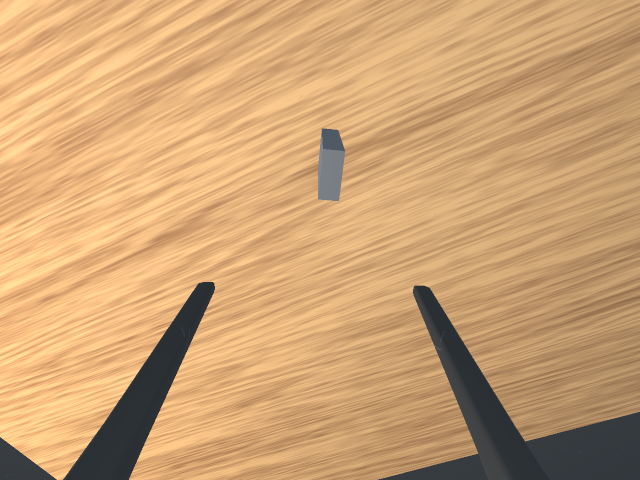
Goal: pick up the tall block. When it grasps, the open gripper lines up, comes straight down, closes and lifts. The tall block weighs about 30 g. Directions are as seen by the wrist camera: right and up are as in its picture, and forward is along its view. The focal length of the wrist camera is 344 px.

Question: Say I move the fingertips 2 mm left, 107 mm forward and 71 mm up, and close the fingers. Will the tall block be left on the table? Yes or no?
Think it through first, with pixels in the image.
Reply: Open fingertips: (258, 163) and (368, 165)
Their height above the table: 48 mm
Way in: clear.
The fingers overlap it by 33 mm from their tips.
Width at the pads: 18 mm
Once gripped, the pads press on it head-on.
Weight: about 30 g
Center of mass: (329, 160), 1 mm horizontally from the middle of where it's gripped
The pads can hold that.
Answer: No
